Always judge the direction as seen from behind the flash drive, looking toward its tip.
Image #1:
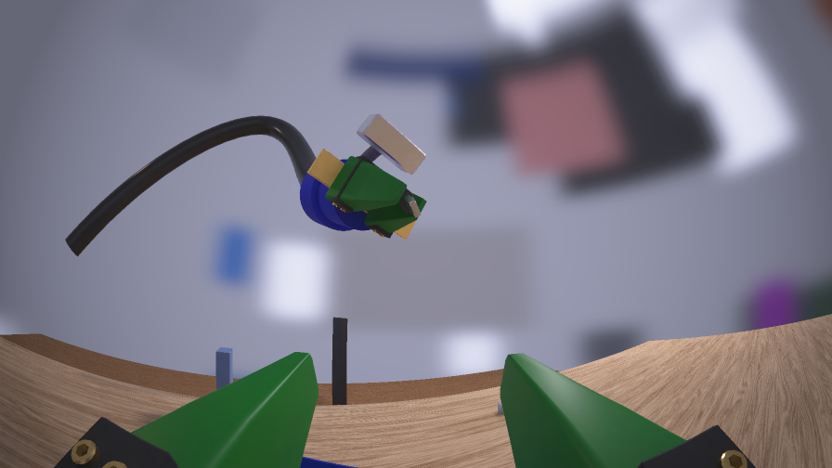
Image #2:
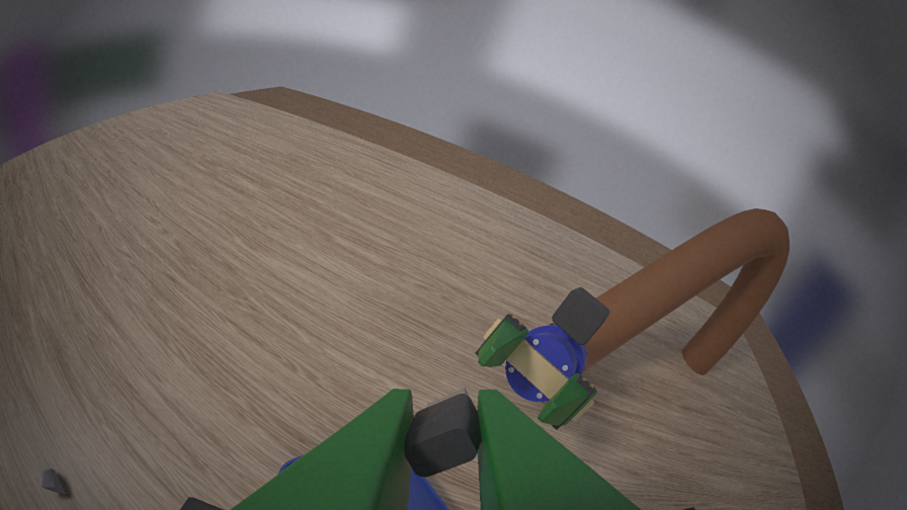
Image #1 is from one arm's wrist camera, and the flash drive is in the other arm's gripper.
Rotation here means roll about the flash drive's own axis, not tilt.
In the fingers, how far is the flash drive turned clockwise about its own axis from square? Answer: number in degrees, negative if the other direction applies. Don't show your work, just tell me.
-26
